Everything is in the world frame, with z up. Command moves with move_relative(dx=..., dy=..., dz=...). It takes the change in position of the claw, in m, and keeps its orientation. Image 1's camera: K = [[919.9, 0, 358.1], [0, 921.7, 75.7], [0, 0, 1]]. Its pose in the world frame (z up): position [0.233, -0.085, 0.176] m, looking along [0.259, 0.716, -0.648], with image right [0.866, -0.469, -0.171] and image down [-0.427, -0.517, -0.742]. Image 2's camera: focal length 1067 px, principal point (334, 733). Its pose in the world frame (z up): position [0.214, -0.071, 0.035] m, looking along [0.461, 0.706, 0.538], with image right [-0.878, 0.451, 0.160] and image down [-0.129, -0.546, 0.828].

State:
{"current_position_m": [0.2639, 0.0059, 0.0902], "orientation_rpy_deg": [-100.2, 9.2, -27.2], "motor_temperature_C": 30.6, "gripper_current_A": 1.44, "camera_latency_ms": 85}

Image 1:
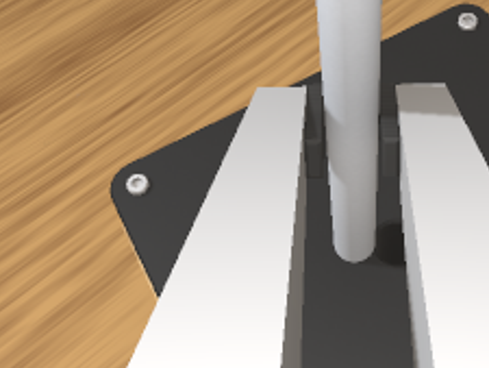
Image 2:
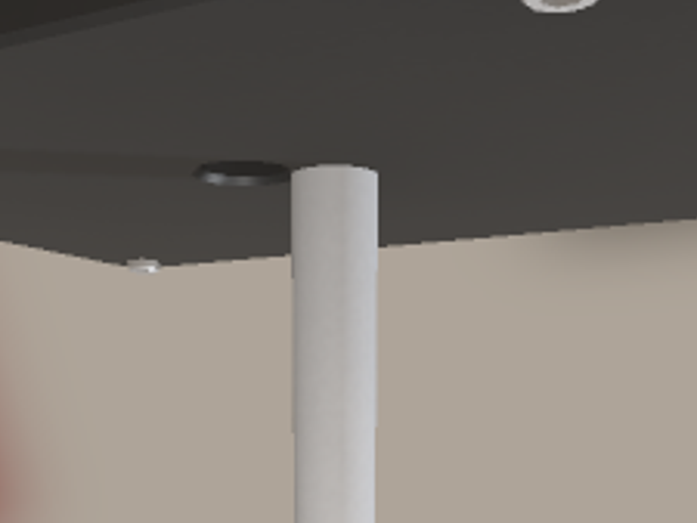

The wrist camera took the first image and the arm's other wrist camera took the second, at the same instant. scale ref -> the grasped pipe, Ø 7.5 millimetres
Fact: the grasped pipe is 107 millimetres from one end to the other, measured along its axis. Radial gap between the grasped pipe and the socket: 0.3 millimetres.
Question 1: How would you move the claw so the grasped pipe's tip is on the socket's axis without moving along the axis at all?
move_relative(dx=0.0068, dy=-0.0036, dz=-0.0013)
